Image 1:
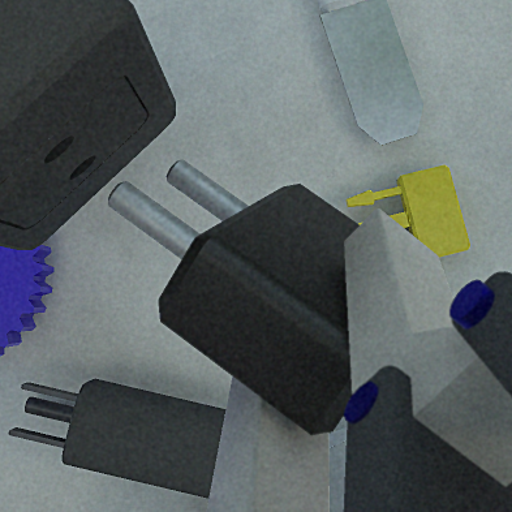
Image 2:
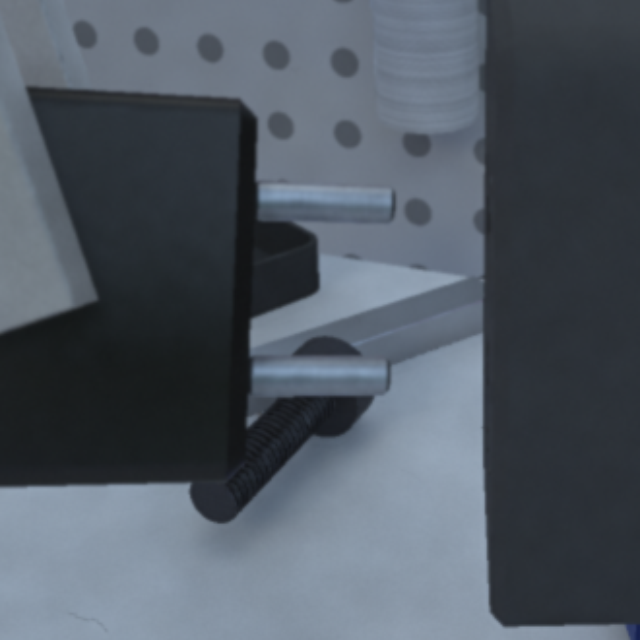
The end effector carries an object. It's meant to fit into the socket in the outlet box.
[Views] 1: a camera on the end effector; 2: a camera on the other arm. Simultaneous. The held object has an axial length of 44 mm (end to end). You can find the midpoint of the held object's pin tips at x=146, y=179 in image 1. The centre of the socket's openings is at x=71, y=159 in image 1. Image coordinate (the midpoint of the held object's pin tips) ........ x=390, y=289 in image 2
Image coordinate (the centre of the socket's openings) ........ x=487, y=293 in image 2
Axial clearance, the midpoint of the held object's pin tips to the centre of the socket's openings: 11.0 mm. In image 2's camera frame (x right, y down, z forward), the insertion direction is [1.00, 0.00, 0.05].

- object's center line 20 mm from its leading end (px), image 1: x=252, y=256
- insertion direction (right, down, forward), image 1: [-0.70, -0.71, 0.11]
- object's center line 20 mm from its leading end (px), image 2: x=206, y=286
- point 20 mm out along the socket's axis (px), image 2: x=317, y=294
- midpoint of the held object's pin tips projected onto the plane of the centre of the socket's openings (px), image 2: x=489, y=289
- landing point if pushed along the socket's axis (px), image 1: x=96, y=128
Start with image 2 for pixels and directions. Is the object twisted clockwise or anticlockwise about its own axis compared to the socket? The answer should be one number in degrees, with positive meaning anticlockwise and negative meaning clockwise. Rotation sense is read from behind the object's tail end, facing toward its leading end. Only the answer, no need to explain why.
26.6
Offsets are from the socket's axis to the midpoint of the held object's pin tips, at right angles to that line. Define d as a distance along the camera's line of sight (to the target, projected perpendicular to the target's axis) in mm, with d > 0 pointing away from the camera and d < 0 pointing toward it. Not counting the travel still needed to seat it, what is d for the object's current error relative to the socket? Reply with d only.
-7
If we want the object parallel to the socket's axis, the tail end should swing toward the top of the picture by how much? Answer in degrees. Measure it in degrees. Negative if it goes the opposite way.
-1.4
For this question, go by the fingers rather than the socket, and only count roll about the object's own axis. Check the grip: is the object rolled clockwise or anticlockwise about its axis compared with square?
anticlockwise
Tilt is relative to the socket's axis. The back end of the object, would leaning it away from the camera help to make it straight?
Yes
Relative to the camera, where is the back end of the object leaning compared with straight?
Toward the camera
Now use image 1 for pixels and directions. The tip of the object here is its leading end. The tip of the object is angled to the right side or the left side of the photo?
It is angled to the left side.
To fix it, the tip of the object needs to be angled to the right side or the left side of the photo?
It needs to be angled to the right side.
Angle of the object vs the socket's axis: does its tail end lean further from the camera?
no
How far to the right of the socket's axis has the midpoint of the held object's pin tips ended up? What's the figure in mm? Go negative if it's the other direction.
6
